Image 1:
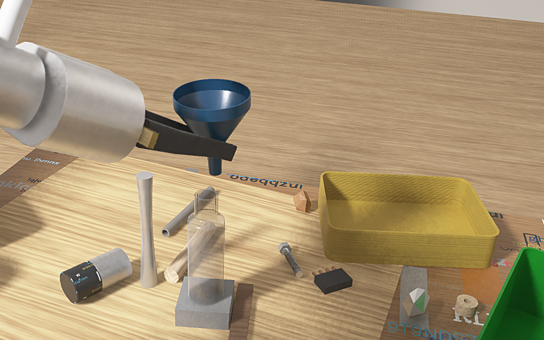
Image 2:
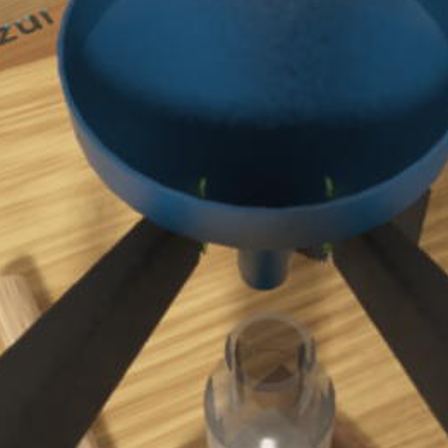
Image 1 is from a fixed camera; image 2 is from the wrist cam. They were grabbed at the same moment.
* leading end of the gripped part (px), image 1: [215, 172]
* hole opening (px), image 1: [206, 194]
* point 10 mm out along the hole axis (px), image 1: [206, 184]
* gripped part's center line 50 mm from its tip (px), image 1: [213, 120]
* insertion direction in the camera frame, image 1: [-0.05, 0.89, 0.46]
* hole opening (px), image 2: [270, 350]
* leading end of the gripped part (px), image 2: [263, 268]
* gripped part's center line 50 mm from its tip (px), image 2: [266, 131]
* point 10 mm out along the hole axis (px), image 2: [270, 329]
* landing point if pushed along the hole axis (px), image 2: [263, 308]
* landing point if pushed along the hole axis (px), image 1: [215, 190]

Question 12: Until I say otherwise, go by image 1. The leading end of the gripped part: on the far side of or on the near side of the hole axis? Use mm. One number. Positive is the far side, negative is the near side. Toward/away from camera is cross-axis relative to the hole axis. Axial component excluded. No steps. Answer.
+8.1

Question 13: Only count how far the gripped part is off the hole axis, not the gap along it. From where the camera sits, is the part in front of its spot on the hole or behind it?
behind

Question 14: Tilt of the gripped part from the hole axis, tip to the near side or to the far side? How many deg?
far side, 3°

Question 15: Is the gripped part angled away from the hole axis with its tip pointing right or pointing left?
right

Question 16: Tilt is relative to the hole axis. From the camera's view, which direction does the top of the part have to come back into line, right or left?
Right

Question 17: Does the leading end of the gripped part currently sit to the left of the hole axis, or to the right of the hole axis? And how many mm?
right, 7.4 mm

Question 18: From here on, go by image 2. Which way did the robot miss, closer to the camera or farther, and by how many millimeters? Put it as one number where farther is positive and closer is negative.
+10.9 mm

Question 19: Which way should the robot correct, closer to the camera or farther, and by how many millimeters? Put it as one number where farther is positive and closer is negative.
-10.9 mm
